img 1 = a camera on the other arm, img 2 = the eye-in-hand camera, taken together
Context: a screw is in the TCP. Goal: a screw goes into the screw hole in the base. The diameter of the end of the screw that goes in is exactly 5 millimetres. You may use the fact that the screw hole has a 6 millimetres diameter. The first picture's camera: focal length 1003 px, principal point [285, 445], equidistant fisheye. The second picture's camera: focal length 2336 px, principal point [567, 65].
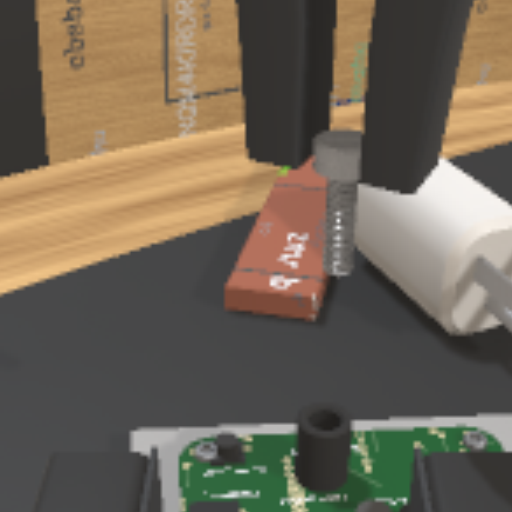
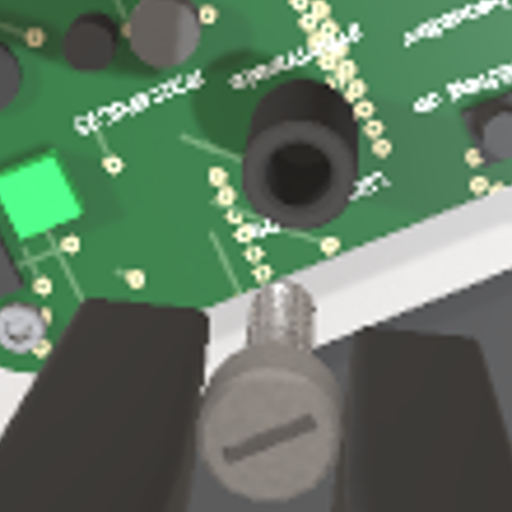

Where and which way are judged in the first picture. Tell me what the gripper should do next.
It's lined up and straight, so slide it straight in.
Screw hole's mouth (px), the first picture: [325, 417]
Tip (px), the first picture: [337, 269]
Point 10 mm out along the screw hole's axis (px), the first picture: [328, 372]
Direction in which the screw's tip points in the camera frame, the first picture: [-0.03, 0.77, 0.64]
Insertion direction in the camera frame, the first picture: [-0.03, 0.76, 0.64]
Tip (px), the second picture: [283, 310]
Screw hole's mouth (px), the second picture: [299, 177]
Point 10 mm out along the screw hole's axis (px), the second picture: [294, 214]
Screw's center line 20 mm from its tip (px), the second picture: [271, 420]
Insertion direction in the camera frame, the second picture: [-0.07, -0.27, 0.96]
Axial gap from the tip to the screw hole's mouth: 31 mm
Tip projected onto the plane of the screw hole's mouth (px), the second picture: [298, 181]
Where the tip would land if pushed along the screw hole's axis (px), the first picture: [326, 416]
